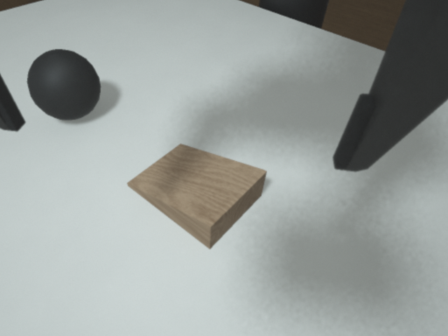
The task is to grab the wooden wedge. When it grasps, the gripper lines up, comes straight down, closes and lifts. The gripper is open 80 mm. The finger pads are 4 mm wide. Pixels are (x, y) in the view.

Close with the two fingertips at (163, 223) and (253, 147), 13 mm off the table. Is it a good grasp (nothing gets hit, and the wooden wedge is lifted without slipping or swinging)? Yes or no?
Yes
